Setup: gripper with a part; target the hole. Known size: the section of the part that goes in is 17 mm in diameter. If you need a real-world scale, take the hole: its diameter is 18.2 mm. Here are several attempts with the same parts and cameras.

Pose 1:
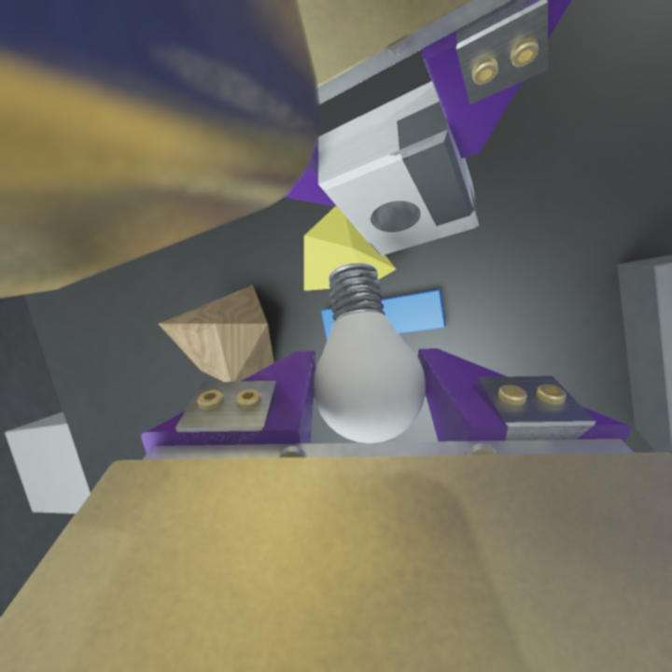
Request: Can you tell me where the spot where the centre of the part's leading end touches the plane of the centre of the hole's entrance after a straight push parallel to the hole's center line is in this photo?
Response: (350, 210)

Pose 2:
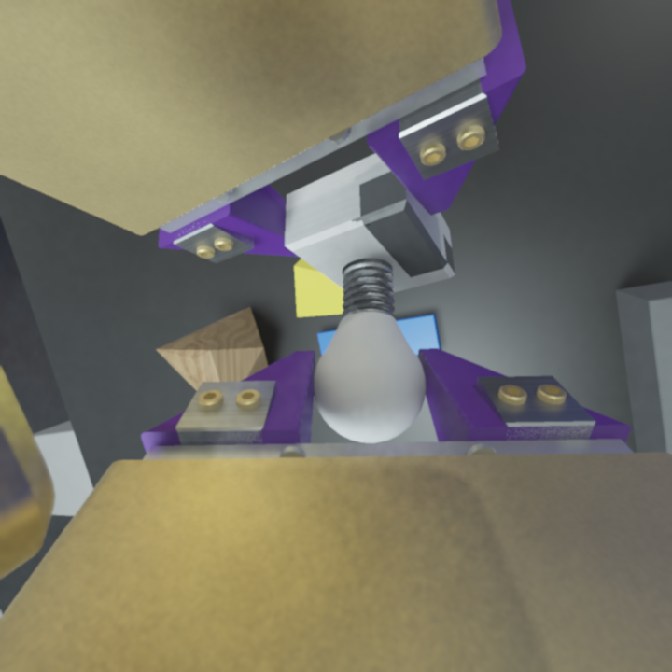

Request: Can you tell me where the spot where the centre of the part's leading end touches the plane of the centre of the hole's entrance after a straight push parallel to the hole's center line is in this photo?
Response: (367, 259)

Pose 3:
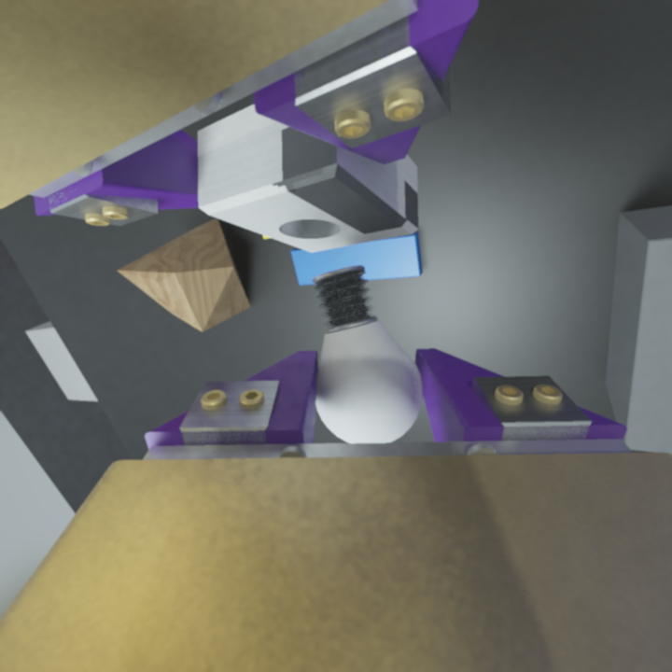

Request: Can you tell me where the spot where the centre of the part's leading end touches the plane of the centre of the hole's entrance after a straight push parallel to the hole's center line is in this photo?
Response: (337, 232)

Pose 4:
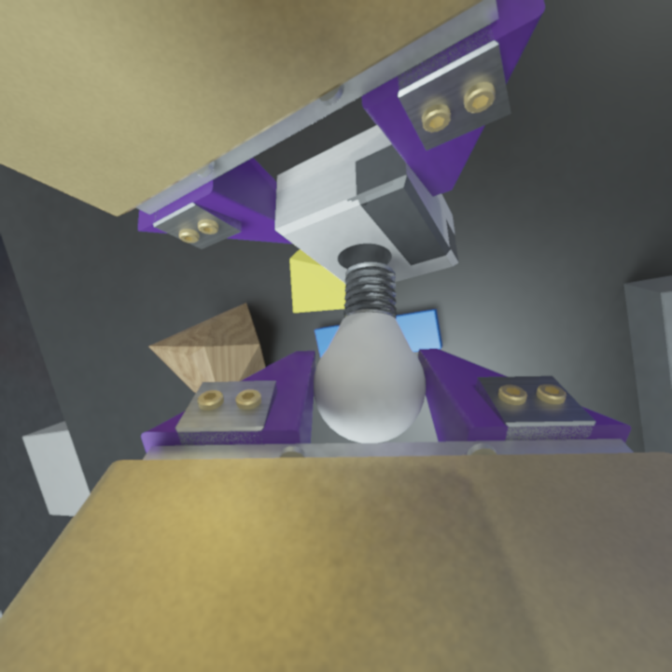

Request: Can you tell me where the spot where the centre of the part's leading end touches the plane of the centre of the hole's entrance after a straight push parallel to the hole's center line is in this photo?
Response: (369, 258)

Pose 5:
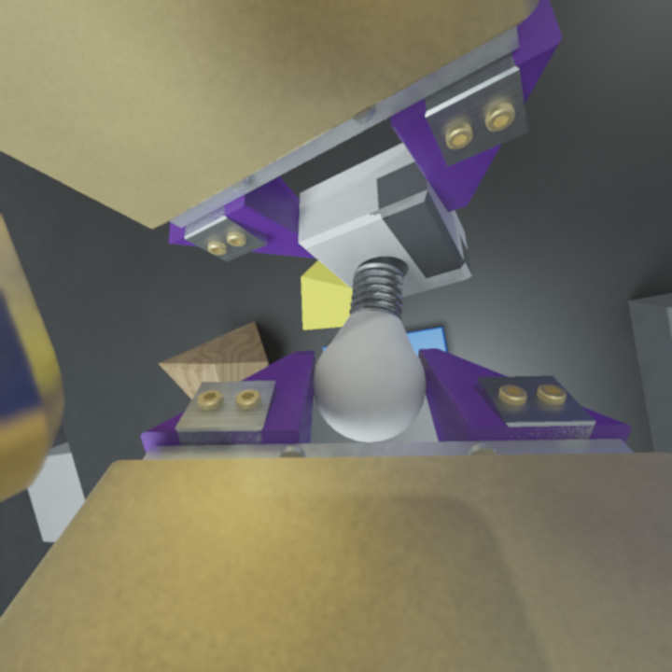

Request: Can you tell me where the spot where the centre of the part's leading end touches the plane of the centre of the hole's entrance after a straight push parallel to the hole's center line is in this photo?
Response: (377, 265)

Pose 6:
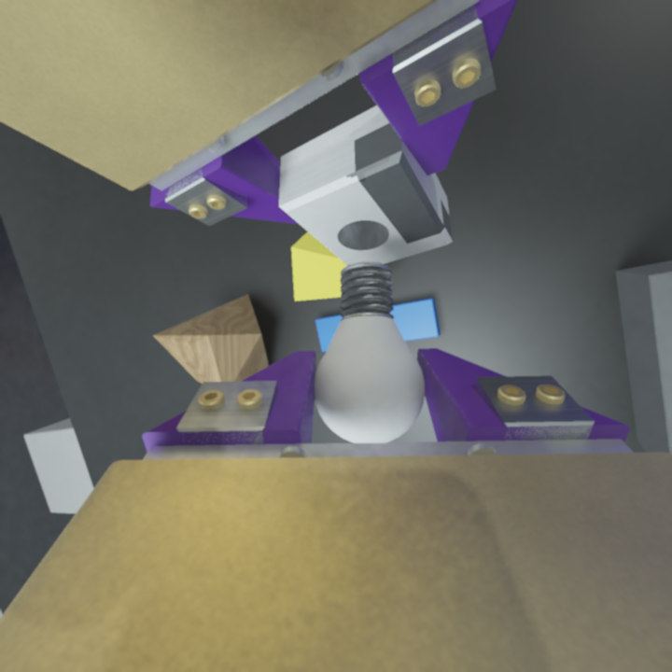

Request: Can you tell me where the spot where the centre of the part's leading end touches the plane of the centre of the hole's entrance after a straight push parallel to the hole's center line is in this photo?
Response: (363, 225)

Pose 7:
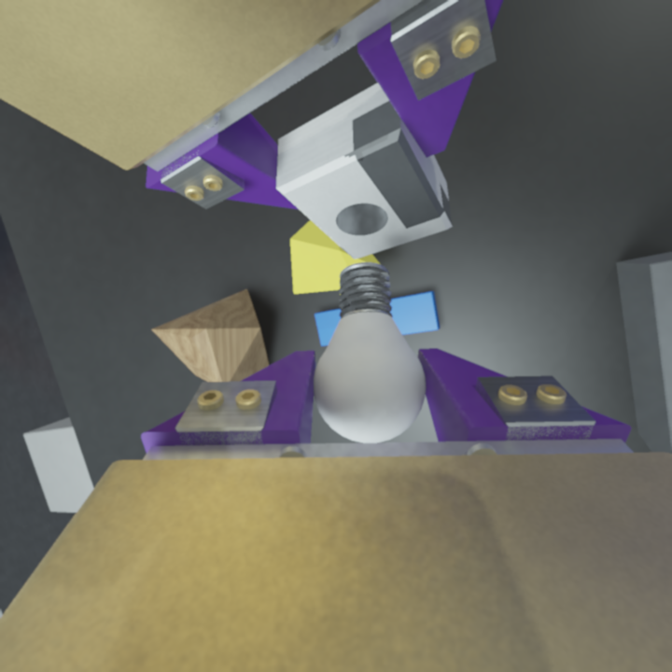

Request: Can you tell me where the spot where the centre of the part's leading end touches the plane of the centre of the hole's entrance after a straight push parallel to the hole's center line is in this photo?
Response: (361, 220)

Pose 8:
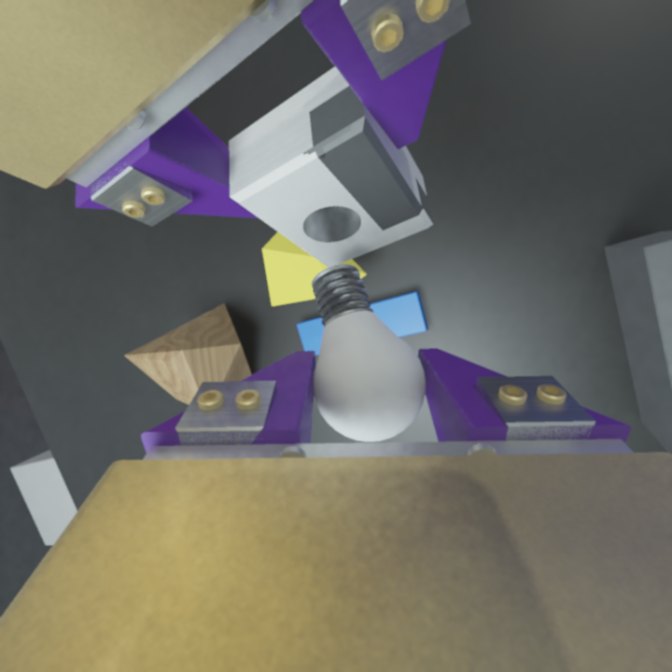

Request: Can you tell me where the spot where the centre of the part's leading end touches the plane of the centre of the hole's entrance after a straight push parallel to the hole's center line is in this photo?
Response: (331, 247)
